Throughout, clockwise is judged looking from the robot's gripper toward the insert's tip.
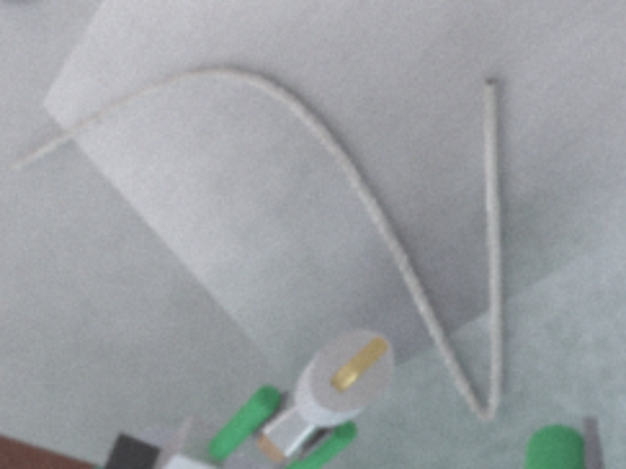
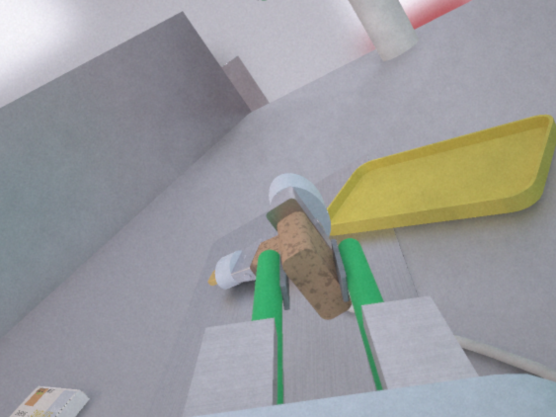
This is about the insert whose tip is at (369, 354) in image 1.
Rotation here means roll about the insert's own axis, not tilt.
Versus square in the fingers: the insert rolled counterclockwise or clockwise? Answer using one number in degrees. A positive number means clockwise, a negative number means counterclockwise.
-24.7
